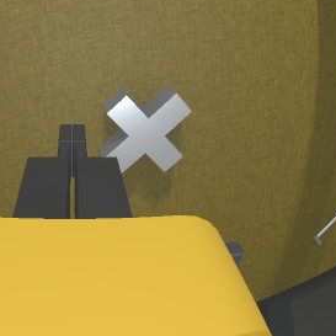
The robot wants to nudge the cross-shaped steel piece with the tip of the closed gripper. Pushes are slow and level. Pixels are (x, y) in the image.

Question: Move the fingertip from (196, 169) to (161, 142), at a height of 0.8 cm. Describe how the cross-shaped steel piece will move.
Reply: It slides along with almost no turn.
